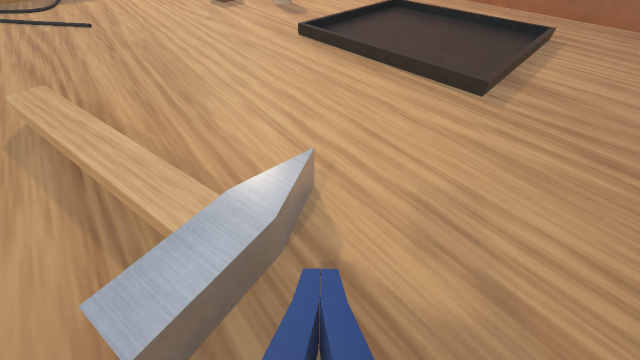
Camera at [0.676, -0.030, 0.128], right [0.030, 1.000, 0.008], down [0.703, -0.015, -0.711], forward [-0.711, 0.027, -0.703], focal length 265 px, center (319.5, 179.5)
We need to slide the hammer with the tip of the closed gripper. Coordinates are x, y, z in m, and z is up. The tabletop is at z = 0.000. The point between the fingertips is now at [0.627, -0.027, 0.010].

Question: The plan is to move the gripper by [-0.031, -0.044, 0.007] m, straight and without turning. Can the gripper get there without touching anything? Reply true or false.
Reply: false

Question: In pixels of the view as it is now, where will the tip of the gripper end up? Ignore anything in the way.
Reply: [232, 223]

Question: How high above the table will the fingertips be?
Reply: 0.017 m
